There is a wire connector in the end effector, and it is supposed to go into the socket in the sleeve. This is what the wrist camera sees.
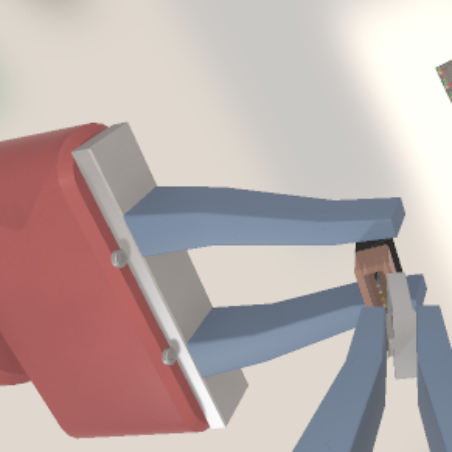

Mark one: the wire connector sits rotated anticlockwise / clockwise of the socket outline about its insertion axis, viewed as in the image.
clockwise

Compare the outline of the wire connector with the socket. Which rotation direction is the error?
Clockwise

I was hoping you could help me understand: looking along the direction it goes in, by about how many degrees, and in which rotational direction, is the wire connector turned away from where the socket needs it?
13° clockwise

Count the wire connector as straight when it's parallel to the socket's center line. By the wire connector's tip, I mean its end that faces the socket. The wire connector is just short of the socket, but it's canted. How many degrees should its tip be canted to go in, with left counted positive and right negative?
-4°

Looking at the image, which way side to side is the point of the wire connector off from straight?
Left

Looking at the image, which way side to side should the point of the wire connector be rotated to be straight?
Right

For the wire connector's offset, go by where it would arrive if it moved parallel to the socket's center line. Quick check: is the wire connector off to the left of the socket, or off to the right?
It's off to the right.

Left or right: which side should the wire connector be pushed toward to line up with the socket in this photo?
left

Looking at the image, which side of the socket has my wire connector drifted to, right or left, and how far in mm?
Right, 3.6 mm
